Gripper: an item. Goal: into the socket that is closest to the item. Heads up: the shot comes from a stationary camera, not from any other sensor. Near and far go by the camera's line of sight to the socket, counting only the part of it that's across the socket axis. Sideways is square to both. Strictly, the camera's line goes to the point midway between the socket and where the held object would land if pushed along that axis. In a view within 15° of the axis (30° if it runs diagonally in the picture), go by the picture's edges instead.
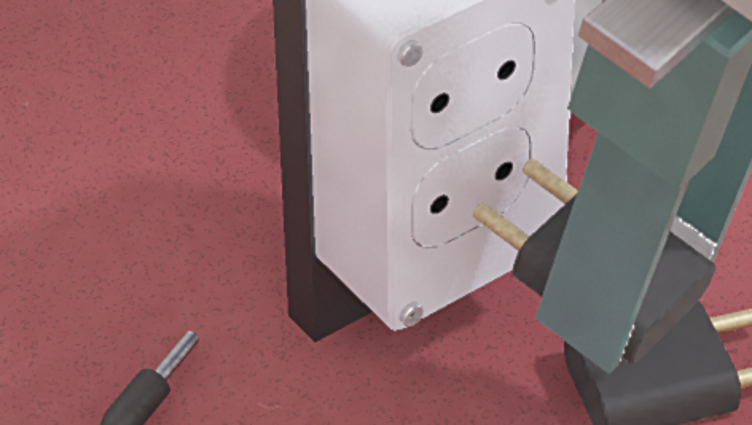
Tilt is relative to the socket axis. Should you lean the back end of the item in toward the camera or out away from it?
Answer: toward

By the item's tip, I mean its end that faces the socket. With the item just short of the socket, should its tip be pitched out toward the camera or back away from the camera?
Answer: Back away from the camera

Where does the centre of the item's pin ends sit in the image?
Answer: x=502, y=186

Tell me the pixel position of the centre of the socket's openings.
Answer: x=471, y=187

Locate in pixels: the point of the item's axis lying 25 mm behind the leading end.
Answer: x=585, y=248

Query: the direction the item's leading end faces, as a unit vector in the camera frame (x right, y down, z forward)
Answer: [-0.78, -0.57, 0.24]

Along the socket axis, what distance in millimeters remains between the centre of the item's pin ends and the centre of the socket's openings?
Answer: 7.4 mm

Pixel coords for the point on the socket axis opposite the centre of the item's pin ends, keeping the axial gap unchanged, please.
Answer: x=491, y=205

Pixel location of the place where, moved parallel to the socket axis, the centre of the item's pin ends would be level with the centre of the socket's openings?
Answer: x=482, y=168

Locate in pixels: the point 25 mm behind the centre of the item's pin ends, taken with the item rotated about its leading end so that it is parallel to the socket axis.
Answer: x=569, y=246

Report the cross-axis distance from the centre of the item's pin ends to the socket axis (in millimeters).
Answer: 5.3
